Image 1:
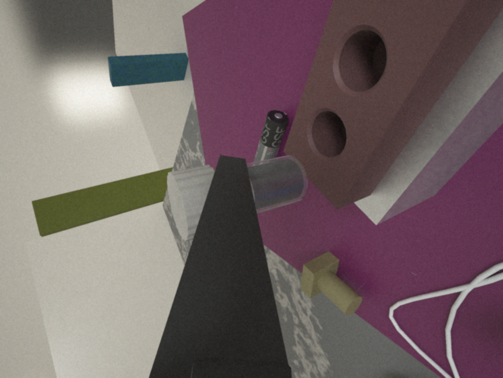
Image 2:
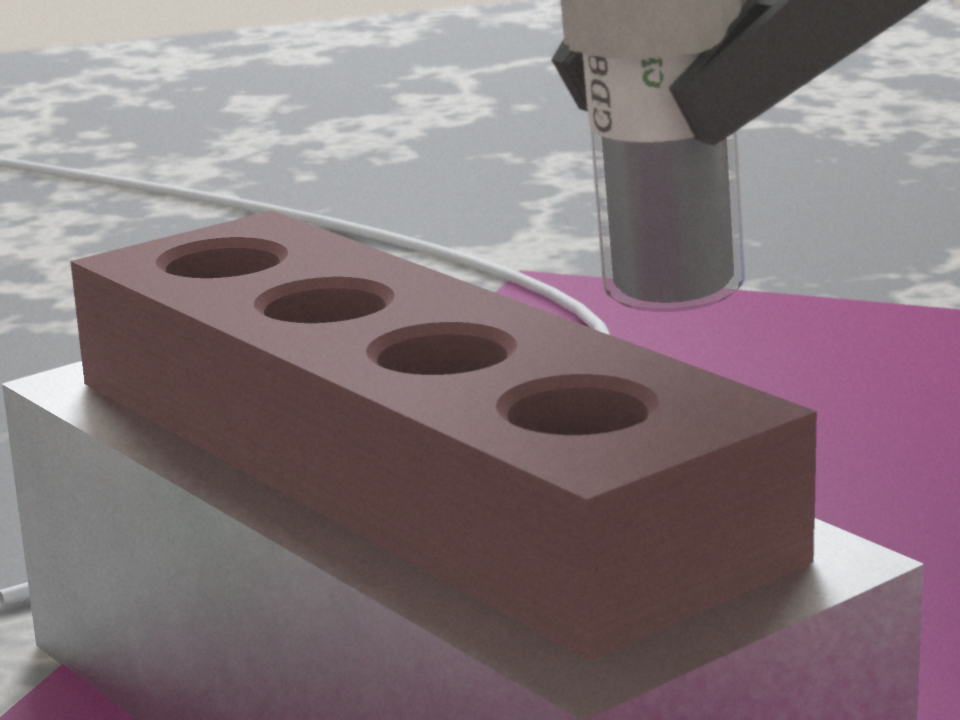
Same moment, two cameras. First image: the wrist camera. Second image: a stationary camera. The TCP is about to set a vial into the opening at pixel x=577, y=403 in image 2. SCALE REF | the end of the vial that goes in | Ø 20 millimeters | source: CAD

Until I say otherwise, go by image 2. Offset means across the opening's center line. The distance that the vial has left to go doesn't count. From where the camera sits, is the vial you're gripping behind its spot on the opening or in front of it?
In front
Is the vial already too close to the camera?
Yes
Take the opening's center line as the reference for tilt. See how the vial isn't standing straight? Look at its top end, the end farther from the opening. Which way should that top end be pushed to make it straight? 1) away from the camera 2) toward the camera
1
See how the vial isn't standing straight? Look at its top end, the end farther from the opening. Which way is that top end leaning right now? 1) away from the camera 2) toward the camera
2
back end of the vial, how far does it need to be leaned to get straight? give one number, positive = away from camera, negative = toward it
+3°
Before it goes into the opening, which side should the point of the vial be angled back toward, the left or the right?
It should be angled back toward the left.
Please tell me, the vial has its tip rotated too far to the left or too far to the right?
Too far to the right.
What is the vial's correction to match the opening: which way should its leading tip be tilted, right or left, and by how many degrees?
Left, 3 degrees
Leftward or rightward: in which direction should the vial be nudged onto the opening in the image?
Leftward
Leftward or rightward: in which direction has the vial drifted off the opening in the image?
Rightward
